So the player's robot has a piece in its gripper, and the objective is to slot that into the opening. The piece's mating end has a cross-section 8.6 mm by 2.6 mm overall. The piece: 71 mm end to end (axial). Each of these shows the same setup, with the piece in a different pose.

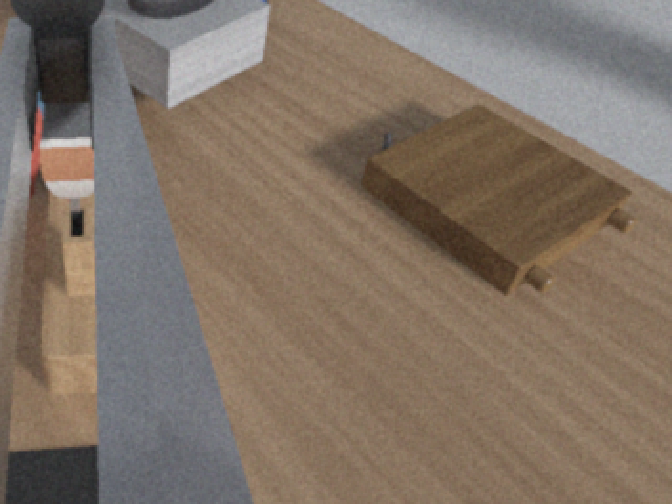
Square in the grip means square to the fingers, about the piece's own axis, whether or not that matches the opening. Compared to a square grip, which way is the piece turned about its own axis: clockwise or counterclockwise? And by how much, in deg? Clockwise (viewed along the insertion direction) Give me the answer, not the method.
0.0°

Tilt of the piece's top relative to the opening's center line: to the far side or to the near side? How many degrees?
0.0°

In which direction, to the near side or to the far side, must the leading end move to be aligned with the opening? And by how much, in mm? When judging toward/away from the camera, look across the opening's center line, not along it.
0.0 mm

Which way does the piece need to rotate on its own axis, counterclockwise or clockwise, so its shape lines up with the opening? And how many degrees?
0.0°
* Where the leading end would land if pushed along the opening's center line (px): [77, 222]

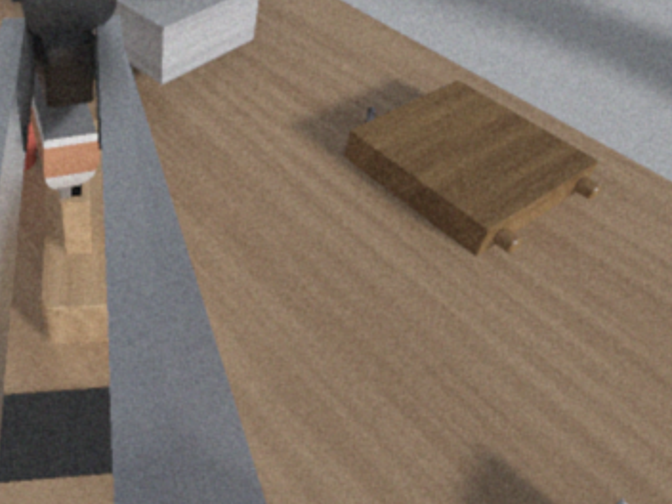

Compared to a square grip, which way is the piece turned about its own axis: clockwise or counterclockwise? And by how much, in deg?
Counterclockwise, 12.5°

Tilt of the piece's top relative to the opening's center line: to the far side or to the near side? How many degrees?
Near side, 5.3°

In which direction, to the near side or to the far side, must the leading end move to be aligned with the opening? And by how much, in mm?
Far side, 11.0 mm

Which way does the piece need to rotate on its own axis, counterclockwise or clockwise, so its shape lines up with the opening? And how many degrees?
Clockwise, 12.7°
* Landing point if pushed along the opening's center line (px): [64, 214]

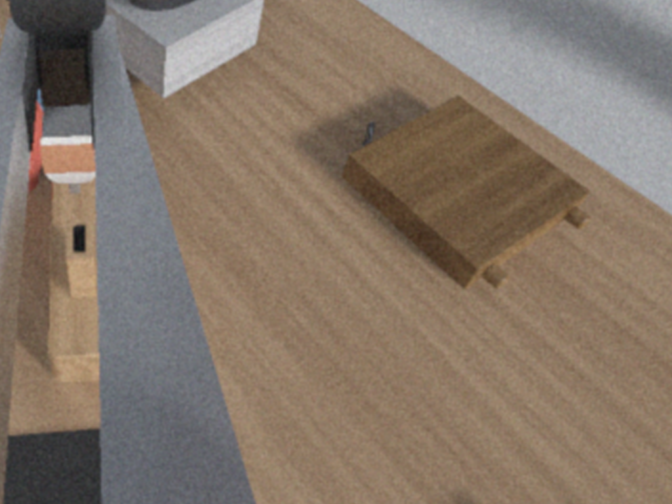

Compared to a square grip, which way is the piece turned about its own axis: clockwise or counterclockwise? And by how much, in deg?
0.0°

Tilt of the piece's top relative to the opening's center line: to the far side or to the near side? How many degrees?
0.0°

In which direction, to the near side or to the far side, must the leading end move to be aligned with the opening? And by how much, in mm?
Far side, 0.2 mm

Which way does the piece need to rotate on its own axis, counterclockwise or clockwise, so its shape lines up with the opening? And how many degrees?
0.0°
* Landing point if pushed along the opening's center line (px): [79, 239]

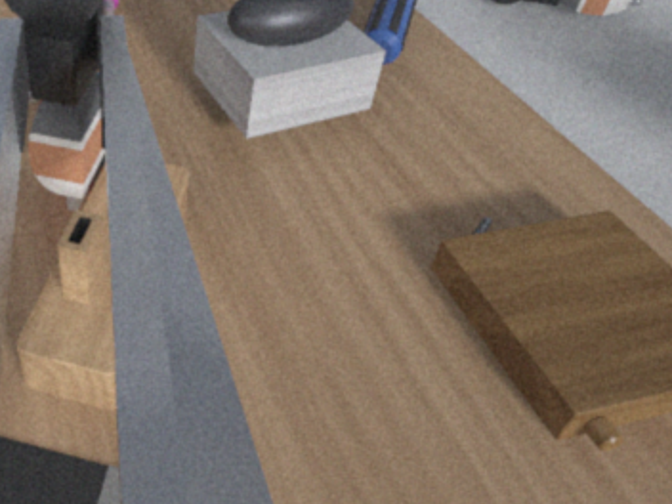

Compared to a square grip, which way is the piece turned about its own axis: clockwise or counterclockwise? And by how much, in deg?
Clockwise, 19.8°

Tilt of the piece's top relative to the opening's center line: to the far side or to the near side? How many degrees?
Near side, 0.1°

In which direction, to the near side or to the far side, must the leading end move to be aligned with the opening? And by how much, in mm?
0.0 mm

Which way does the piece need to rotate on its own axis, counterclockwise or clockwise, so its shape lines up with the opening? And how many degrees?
0.0°
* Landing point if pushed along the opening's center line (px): [80, 230]
